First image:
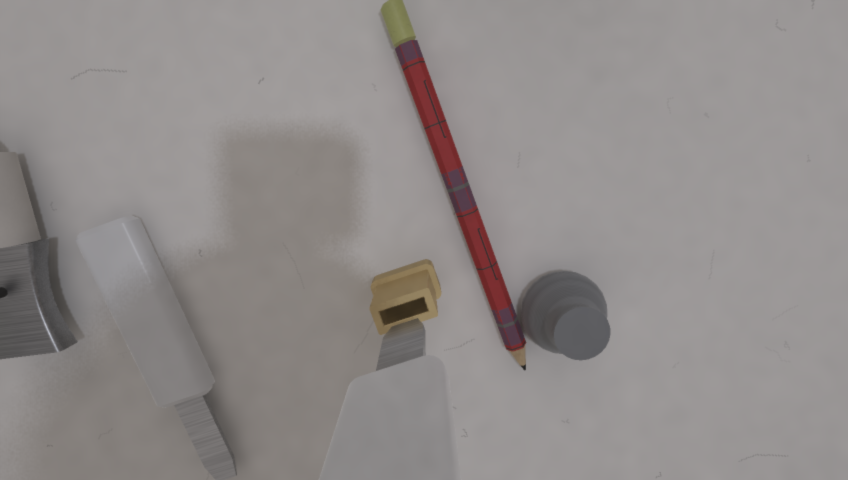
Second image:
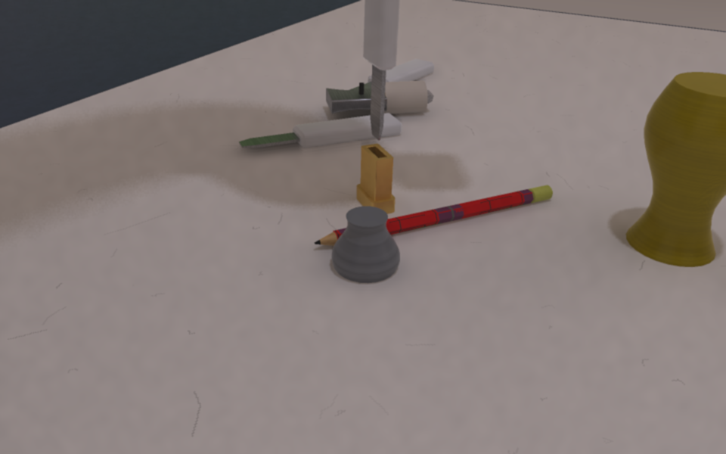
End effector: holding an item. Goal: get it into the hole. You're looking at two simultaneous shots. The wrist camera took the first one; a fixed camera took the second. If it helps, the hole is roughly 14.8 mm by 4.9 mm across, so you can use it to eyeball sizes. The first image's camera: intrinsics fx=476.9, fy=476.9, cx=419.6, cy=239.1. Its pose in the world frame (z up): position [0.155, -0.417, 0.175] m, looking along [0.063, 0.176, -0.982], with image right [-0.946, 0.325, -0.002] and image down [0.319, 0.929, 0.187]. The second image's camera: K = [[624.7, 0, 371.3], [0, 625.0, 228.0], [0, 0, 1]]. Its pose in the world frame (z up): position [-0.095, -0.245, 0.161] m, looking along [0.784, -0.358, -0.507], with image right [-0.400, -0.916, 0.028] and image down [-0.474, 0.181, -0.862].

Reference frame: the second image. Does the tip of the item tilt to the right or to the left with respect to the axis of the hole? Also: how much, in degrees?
left, 1°
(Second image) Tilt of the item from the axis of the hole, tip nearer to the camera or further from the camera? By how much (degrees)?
0°
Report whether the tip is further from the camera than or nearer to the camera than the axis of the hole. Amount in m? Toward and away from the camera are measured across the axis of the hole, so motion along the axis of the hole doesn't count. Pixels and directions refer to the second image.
nearer, 0.0008 m
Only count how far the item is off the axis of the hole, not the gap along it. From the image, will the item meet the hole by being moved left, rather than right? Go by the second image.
No
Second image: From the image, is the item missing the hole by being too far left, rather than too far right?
Yes
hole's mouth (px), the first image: (403, 311)
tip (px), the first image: (405, 323)
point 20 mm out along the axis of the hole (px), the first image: (401, 336)
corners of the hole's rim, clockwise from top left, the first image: (378, 312), (423, 297), (428, 311), (384, 325)
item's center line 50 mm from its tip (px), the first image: (395, 413)
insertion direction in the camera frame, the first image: [0.00, -0.19, 0.98]
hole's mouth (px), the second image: (377, 151)
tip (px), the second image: (376, 137)
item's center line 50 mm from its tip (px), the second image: (380, 37)
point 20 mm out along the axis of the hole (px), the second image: (378, 114)
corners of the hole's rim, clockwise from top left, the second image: (367, 147), (375, 145), (387, 156), (378, 157)
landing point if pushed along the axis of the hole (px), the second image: (375, 152)
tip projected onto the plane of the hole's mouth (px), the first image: (406, 314)
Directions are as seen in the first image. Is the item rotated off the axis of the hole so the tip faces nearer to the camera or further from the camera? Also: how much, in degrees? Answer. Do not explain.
further, 1°
